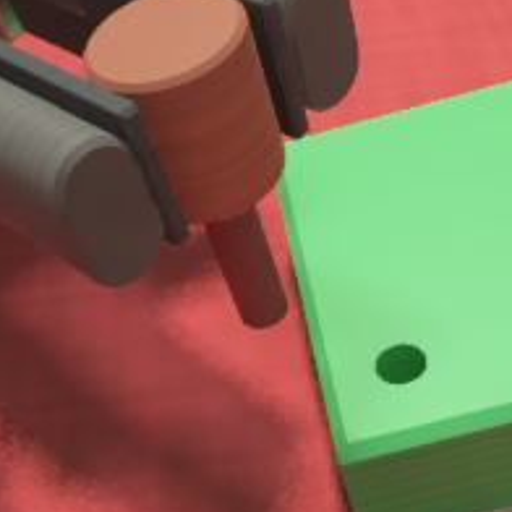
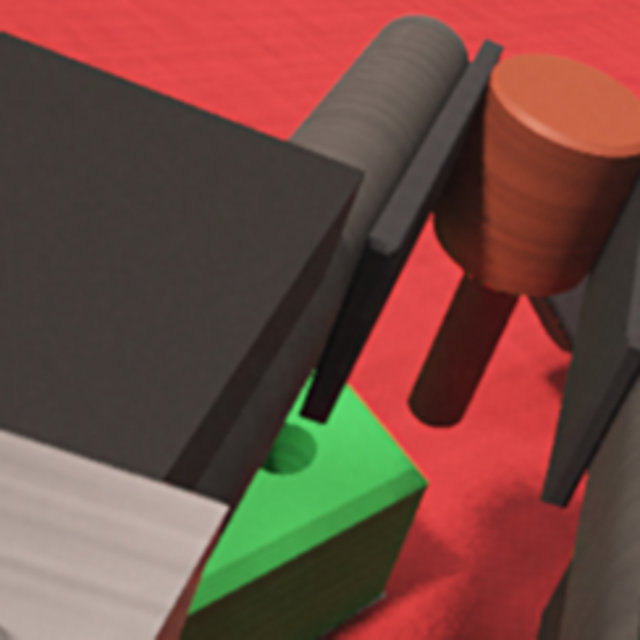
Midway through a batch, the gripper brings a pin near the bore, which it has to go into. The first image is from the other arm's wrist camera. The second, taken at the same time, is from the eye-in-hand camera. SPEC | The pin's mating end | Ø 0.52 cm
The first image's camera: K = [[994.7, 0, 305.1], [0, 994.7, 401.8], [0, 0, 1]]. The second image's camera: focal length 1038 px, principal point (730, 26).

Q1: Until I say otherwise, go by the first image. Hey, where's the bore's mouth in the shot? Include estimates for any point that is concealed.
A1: (400, 364)
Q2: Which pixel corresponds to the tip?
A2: (264, 309)
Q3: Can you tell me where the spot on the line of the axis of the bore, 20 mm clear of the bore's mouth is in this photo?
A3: (375, 238)
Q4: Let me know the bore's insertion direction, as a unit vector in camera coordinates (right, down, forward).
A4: [0.20, 0.61, 0.76]
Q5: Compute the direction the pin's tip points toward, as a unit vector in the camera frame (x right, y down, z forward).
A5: [0.21, 0.59, 0.78]
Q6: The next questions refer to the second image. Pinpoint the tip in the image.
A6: (436, 405)
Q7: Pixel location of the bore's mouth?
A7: (283, 448)
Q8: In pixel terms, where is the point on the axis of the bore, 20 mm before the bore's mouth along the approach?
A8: (338, 290)
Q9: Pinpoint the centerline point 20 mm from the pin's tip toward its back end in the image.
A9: (518, 226)
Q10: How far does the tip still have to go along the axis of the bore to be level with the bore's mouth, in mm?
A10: 16.7 mm
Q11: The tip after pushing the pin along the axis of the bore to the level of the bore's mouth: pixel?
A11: (383, 535)
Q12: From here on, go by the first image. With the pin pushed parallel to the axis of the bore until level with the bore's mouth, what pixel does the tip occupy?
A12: (297, 407)
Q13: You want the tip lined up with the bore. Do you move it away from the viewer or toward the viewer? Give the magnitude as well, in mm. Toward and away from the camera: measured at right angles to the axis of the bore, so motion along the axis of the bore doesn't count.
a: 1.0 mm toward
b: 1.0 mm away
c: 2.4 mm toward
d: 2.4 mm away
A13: d
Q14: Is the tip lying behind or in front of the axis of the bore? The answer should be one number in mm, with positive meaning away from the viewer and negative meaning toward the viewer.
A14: -2.4
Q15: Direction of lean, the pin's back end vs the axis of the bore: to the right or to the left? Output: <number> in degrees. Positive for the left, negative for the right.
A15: 0.9
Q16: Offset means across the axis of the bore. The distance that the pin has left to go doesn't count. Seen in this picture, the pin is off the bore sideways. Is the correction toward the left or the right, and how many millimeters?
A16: Toward the right, 13.0 mm
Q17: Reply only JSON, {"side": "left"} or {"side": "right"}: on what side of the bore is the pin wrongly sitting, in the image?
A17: {"side": "left"}
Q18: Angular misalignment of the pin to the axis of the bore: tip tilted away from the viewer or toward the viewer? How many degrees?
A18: 1.7° away
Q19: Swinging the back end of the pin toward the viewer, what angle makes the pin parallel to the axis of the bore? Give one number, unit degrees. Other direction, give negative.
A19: -1.7
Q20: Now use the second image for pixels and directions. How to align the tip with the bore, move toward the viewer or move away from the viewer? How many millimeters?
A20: 6.5 mm away
